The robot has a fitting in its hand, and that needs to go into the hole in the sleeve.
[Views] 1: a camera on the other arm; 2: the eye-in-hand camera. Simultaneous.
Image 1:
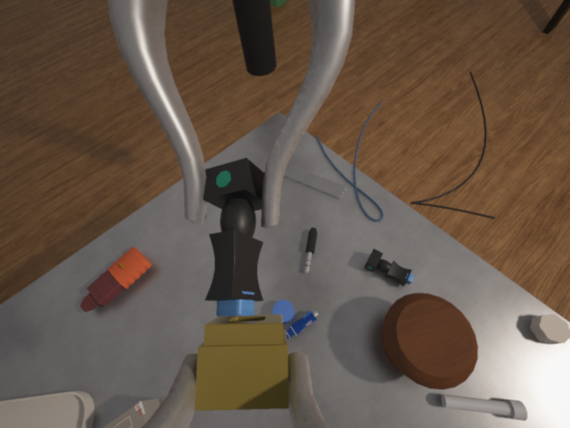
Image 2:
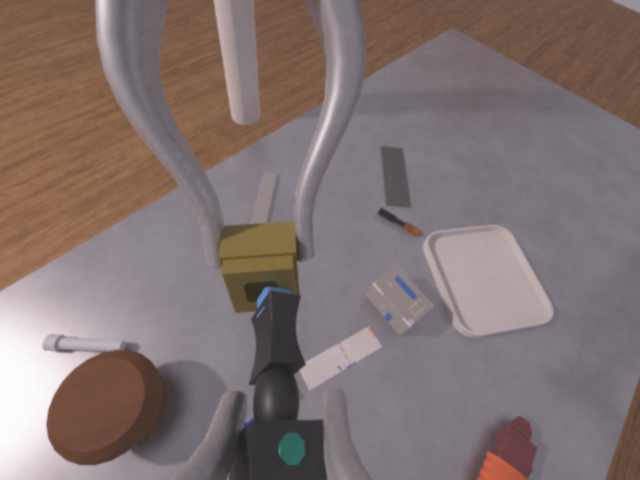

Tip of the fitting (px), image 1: (235, 315)
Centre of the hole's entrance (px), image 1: (248, 318)
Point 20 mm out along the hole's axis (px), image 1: (248, 264)
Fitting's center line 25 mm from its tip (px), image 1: (237, 251)
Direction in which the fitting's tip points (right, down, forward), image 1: [0.03, 0.94, -0.33]
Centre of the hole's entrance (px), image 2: (261, 292)
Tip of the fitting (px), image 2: (274, 295)
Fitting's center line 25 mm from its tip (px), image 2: (275, 359)
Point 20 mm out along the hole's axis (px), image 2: (259, 339)
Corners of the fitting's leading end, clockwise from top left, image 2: (266, 286), (292, 290), (282, 303), (257, 299)
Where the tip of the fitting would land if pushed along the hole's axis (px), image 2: (274, 293)
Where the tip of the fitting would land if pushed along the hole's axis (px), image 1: (235, 318)
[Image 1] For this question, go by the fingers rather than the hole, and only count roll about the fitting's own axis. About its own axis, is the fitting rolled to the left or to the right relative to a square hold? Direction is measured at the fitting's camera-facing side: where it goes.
Left
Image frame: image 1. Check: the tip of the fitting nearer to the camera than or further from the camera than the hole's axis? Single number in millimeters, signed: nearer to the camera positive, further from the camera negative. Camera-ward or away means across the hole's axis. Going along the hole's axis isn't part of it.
-1.8
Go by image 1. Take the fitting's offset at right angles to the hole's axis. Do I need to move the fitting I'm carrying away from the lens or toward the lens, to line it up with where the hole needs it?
I need to move it toward the lens.
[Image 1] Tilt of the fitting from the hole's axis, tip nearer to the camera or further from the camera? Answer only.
Nearer
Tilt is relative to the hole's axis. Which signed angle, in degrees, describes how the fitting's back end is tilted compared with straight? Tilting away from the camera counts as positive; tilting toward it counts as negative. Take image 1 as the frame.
+7°
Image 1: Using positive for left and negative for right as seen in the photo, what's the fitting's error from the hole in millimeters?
+4.7 mm
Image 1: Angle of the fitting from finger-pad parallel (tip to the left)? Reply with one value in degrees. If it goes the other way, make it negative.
-5
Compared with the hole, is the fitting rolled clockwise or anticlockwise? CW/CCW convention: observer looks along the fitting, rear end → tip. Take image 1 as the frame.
Clockwise
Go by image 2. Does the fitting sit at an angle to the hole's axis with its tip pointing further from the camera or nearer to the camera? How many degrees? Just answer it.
Nearer, 6 deg
